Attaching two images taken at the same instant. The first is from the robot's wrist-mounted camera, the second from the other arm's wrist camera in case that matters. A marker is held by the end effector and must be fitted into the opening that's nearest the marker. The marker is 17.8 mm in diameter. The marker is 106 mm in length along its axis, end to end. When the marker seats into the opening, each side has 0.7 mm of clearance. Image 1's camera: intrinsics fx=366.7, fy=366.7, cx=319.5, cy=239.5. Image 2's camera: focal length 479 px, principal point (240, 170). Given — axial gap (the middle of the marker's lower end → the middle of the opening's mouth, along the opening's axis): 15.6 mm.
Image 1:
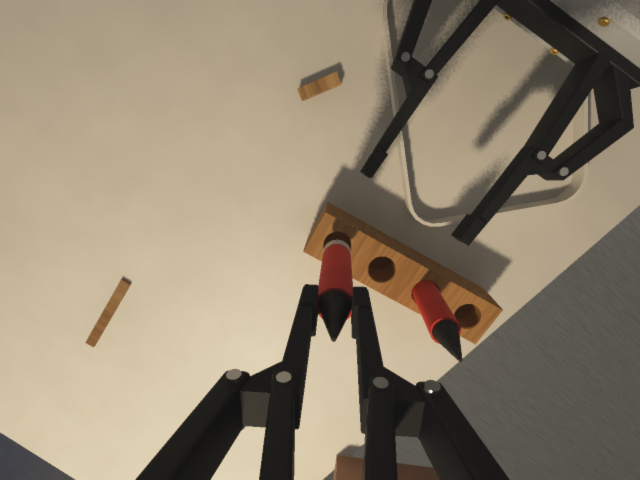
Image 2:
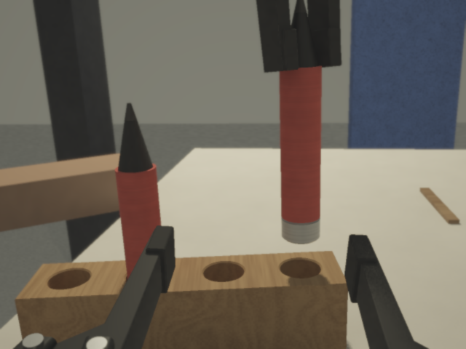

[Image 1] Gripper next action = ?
It's lined up and straight, so push it straight in.
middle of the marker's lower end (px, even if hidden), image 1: (336, 252)
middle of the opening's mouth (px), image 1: (337, 245)
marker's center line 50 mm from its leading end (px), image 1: (335, 282)
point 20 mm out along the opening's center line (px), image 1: (337, 254)
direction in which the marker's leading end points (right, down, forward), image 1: [0.06, -0.28, 0.96]
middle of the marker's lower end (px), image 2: (300, 236)
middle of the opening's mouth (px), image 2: (300, 267)
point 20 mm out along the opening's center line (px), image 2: (300, 228)
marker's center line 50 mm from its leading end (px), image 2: (300, 130)
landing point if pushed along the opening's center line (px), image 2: (300, 267)
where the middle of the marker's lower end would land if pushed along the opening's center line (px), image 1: (337, 245)
